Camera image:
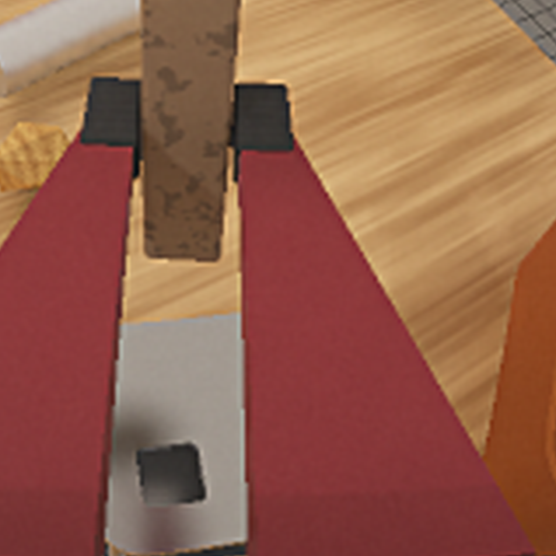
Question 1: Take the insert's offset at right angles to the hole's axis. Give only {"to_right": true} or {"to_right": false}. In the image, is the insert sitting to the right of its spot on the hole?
{"to_right": false}
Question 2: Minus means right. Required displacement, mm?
-12.0 mm
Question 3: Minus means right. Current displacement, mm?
12.0 mm
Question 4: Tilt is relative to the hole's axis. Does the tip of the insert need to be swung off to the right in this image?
No.
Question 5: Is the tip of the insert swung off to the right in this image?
Yes.
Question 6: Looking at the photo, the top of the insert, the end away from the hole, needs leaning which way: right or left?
right
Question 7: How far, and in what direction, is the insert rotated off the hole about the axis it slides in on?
14 degrees clockwise
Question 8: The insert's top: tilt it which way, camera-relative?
Toward the camera.
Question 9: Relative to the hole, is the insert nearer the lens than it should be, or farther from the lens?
Farther
